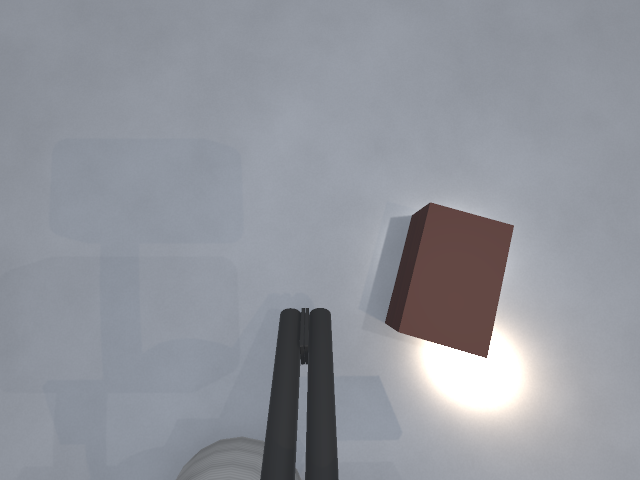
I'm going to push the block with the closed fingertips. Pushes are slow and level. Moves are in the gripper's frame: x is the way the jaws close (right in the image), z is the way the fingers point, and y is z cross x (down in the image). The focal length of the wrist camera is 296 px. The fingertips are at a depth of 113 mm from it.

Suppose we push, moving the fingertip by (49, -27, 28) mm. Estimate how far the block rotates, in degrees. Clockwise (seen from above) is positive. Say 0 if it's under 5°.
17

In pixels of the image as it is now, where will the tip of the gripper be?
(426, 215)

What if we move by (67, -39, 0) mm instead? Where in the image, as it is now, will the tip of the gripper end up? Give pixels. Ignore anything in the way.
(524, 231)

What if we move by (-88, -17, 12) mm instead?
(70, 266)
